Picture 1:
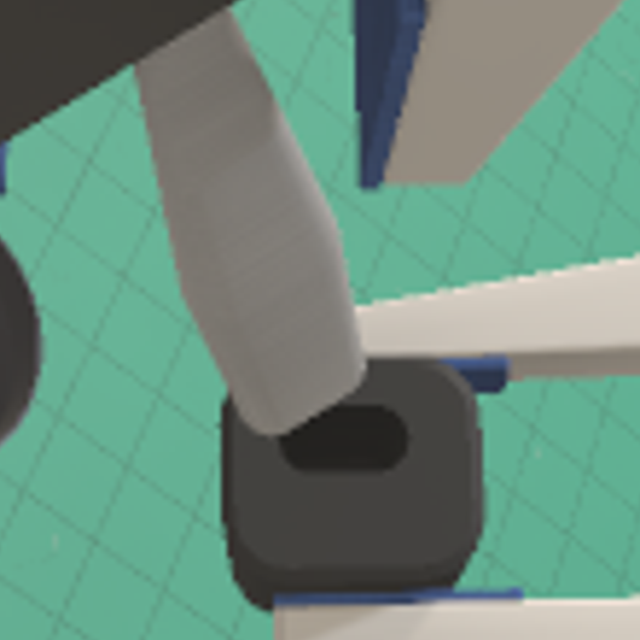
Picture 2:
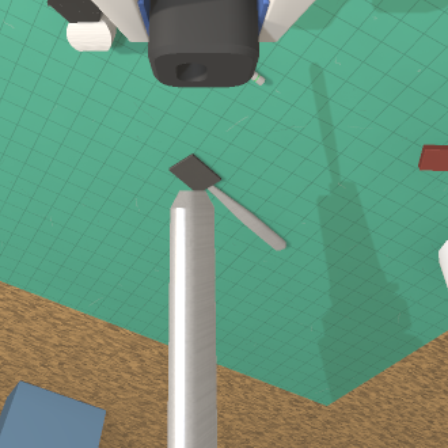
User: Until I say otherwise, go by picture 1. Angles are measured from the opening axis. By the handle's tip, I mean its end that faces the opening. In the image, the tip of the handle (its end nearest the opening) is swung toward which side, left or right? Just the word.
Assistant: right
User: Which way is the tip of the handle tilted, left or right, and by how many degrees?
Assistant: Right, 4 degrees
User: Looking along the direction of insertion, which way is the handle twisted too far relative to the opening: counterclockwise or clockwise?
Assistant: counterclockwise
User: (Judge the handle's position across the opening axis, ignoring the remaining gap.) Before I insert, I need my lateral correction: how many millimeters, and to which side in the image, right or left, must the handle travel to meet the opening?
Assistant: 4.8 mm, right
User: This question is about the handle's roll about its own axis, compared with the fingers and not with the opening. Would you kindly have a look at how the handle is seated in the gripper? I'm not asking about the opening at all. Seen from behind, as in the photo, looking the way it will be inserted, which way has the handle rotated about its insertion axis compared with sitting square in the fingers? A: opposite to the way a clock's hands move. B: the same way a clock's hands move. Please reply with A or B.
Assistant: A
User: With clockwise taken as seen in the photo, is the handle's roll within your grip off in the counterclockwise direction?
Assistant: Yes
